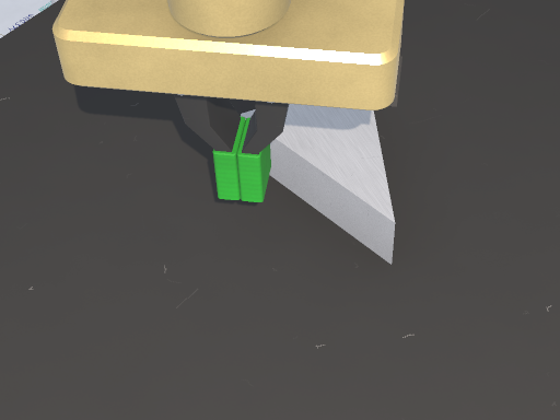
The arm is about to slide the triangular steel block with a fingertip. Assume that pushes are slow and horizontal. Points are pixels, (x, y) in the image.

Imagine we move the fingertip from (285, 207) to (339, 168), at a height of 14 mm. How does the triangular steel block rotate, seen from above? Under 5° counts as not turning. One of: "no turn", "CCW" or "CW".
CCW

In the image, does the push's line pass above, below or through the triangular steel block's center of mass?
Below it

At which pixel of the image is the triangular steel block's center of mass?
(332, 155)
